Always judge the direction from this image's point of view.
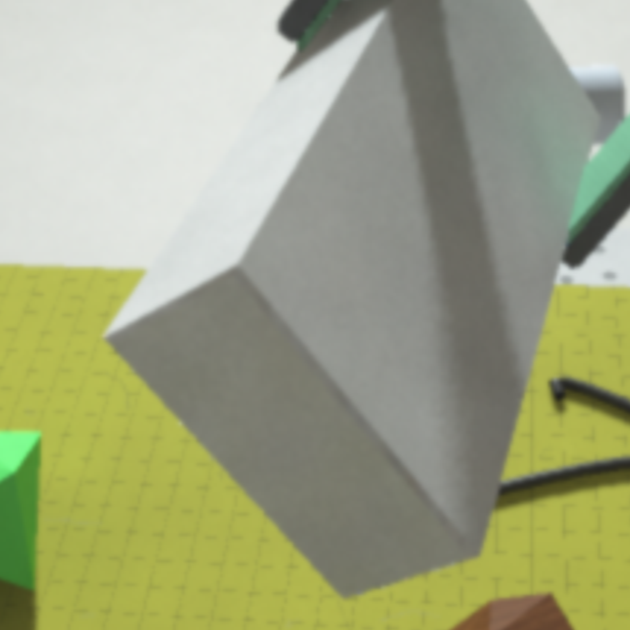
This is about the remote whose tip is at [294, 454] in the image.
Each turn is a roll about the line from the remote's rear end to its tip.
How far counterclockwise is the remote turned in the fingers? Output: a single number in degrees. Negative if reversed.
-17
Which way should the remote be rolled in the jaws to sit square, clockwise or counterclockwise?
counterclockwise
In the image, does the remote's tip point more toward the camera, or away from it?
toward
